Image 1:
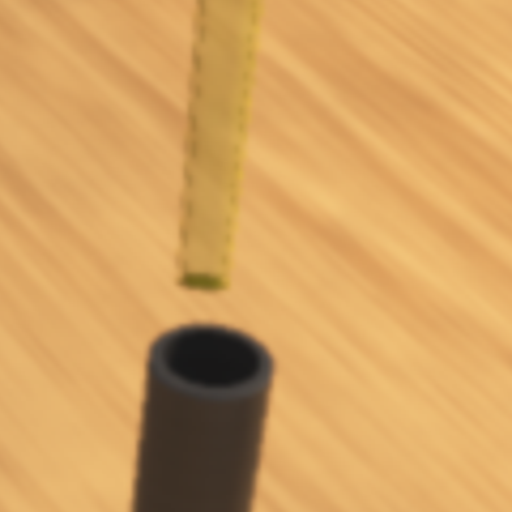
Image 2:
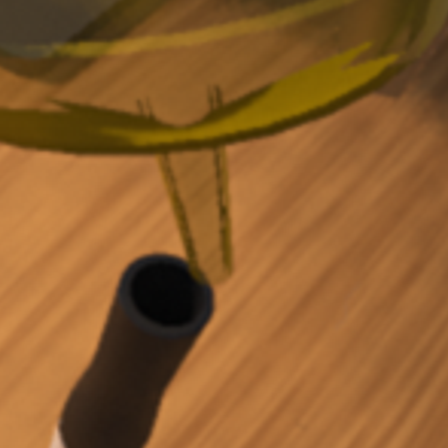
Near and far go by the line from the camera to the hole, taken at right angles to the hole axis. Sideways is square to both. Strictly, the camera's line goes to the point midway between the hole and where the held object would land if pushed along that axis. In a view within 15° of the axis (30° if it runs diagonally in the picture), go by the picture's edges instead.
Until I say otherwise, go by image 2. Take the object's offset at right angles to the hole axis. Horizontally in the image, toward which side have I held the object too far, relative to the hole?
The right.
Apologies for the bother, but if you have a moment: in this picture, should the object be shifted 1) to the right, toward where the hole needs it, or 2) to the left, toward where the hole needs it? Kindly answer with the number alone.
2
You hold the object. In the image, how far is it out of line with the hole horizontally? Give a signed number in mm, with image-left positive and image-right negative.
-4 mm
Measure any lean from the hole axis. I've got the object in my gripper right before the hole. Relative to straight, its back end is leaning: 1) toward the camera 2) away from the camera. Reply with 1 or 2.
1
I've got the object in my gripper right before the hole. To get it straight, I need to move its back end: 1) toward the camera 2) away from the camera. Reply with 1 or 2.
2
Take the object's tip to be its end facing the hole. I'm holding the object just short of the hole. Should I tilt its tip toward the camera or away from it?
Toward the camera.
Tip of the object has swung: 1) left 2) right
2
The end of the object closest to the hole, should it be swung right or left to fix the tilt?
It should be swung left.
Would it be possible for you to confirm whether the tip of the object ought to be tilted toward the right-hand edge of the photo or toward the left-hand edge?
It ought to be tilted toward the left-hand edge.
